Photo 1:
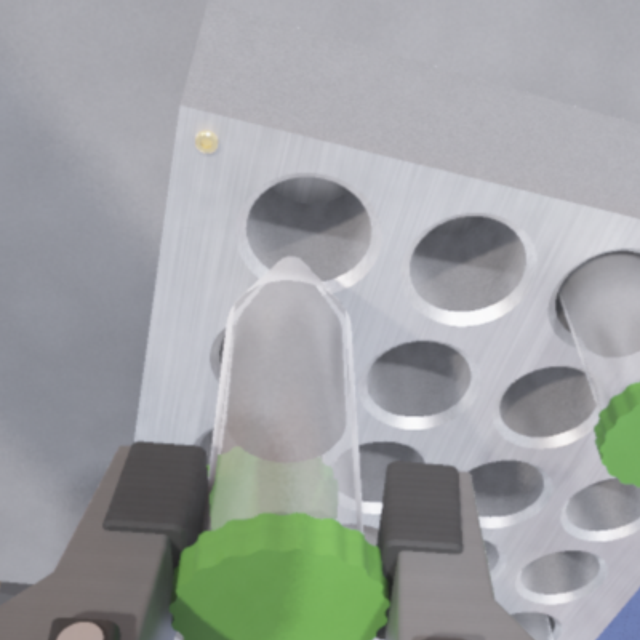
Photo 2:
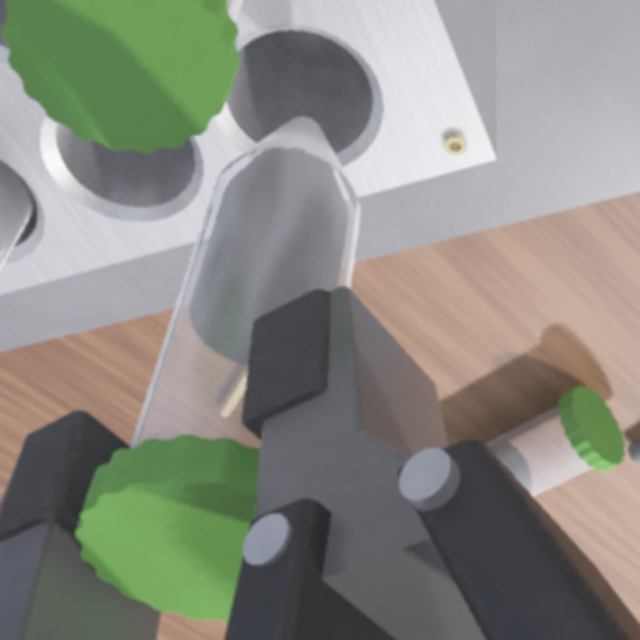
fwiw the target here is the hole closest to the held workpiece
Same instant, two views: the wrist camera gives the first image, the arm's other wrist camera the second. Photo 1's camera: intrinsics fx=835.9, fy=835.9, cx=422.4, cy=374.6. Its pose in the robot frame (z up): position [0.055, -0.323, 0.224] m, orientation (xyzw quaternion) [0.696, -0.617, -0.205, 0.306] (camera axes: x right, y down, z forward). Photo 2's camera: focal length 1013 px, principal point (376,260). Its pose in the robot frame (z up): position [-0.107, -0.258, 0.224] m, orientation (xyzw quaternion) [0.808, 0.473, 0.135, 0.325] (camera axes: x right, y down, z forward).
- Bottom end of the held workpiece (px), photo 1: (291,268)
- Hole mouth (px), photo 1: (309,237)
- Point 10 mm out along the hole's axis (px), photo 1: (309,266)
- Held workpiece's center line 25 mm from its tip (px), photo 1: (289,350)
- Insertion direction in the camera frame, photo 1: [-0.09, -0.68, 0.73]
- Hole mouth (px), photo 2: (296,103)
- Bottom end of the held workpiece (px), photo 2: (303,130)
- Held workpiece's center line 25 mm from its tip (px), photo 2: (280,232)
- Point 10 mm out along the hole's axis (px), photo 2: (287,136)
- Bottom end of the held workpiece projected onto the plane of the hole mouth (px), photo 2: (312,95)
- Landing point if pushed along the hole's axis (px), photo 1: (292,237)
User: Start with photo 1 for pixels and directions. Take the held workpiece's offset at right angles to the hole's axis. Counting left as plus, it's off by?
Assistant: 3.4 mm
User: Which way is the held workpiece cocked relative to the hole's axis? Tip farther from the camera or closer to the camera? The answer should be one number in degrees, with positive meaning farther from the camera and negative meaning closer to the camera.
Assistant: 1
